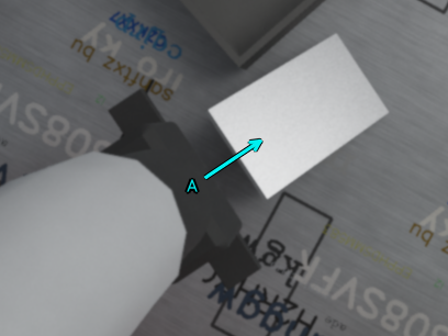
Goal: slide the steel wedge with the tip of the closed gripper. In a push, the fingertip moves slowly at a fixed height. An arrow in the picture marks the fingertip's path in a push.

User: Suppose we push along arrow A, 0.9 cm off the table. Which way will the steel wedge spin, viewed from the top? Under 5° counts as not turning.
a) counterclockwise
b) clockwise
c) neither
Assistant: c
